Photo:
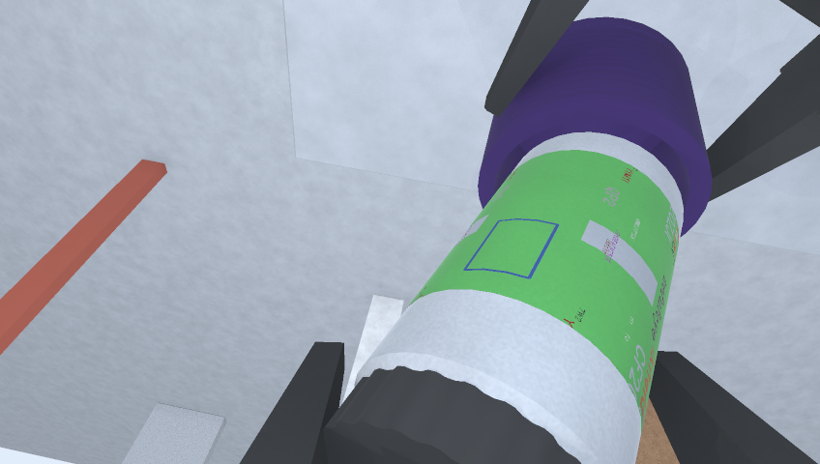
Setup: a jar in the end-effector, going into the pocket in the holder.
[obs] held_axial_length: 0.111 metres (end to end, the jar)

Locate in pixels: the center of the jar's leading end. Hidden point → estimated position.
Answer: x=589, y=207
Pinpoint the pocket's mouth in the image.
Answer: x=585, y=196
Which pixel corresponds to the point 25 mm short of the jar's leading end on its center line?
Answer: x=569, y=249
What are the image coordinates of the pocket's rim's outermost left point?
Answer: x=494, y=196
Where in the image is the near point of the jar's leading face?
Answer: x=595, y=136
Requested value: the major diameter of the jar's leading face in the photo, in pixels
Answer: 163 px
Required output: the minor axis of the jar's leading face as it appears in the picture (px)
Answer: 131 px
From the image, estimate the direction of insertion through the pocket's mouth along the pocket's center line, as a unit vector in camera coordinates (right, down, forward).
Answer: [0.25, -0.74, 0.63]
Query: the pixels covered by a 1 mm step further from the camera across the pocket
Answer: 2.0
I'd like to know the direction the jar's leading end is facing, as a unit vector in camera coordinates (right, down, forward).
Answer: [0.49, -0.54, 0.68]
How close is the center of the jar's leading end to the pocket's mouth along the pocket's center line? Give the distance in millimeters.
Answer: 10 mm
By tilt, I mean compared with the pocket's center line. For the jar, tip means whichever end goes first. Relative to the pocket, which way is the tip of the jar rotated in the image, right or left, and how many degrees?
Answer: Right, 12 degrees
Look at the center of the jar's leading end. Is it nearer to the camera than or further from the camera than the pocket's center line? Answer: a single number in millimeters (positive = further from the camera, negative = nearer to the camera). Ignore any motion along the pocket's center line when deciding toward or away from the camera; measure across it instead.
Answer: -5
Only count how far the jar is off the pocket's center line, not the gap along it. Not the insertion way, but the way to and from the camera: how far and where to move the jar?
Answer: 5 mm farther from the camera
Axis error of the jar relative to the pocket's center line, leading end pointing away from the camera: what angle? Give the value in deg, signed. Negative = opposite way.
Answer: 14
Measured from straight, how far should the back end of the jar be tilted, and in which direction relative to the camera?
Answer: 14°, away from the camera
